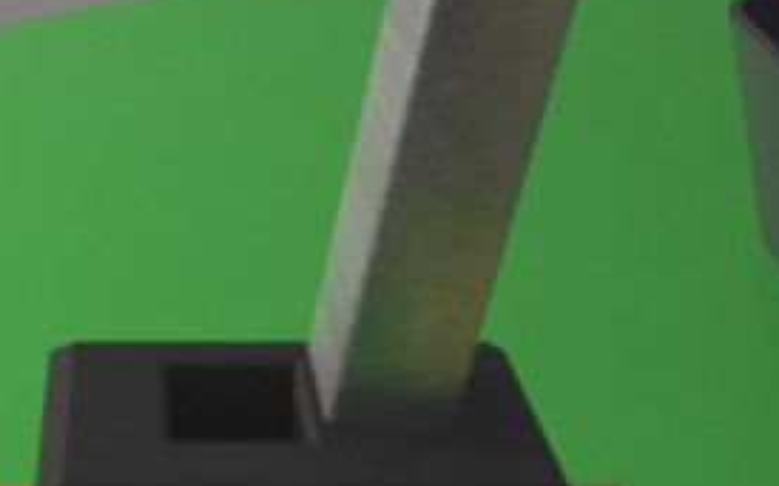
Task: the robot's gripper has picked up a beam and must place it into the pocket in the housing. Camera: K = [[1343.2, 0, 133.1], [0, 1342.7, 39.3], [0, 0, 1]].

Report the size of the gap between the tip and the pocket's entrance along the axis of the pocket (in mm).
1.2
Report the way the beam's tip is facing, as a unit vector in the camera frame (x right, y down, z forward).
[-0.14, 0.91, 0.40]
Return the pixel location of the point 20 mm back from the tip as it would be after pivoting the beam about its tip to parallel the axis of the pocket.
(393, 153)
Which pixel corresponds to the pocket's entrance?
(235, 396)
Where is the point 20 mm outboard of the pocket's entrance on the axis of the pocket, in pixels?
(241, 166)
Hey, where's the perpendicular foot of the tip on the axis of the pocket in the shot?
(235, 383)
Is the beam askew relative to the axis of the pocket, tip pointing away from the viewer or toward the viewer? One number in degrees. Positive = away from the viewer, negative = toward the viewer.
3.8
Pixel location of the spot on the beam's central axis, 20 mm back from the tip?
(434, 166)
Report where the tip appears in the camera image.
(377, 385)
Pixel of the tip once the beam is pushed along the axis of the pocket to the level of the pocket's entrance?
(376, 399)
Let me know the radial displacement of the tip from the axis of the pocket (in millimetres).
11.2
